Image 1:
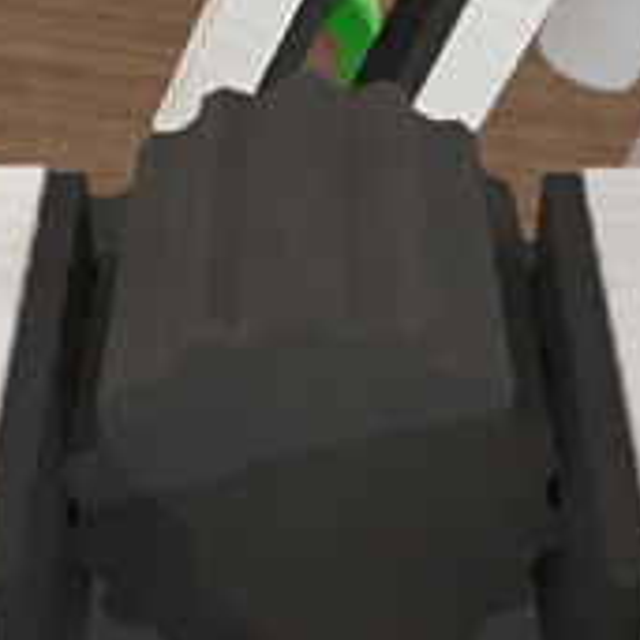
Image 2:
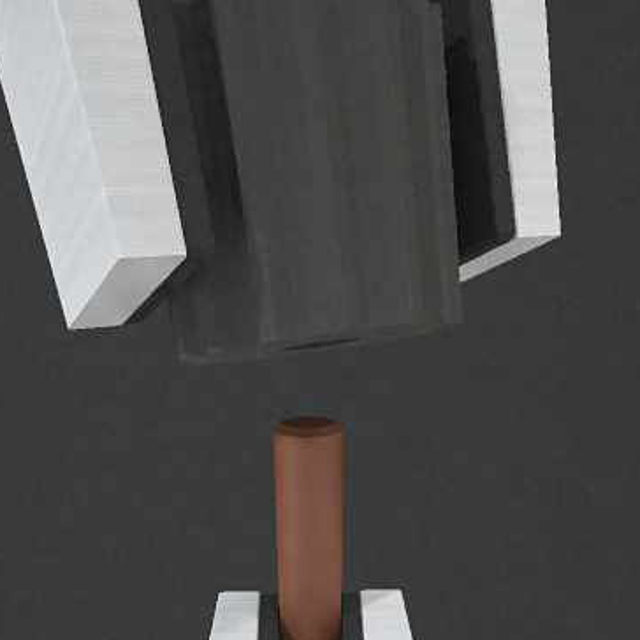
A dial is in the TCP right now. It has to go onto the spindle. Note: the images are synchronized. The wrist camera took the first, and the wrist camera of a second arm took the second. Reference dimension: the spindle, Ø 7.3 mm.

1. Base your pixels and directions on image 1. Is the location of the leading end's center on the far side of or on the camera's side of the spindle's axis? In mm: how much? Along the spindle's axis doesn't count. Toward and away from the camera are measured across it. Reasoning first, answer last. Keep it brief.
Image 1: leading end at (313, 251), spindle at (281, 290)
Image 2: leading end at (318, 344), spindle at (308, 422)
Let g be the gap along the axis, d the offset away from image 1's camera, and s the offset to the right in image 1
s ≈ 1.9 mm
In image 1 it looks -2.7 mm out along the axis: 0.43 g + 0.9 d - 0.02 s = -2.7
In image 2 it looks 6.9 mm out along the axis: 0.98 g + 0.19 d - 0.08 s = 6.9
Solving: g = 8.6 mm, d = -7.0 mm
Answer: Camera's side, 7.0 mm

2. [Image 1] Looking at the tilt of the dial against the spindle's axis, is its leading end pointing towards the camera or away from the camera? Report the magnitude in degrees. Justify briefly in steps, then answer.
Leading end at (313, 251)
20 mm back along its center line: (312, 472)
If it were straight, that would be at (304, 406)
The difference has a component of 68.9 px away from the camera
At about 16.61 px/mm, that's 68.9 / 16.61 = 4.1 mm
Its tail end leans asin(4.1 / 20) = 12° that way, so its leading end points towards the camera
Answer: Towards, 12°

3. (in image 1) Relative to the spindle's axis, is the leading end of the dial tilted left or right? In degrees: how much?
Left, 2°

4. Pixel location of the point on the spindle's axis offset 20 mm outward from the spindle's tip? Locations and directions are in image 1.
(267, 437)

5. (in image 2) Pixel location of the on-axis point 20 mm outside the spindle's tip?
(305, 205)

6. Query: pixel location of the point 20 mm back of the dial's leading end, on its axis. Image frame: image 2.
(288, 96)

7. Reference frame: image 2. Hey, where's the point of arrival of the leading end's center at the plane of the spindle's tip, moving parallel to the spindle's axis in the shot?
(319, 437)

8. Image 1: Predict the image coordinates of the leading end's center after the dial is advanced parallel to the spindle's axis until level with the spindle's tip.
(316, 200)
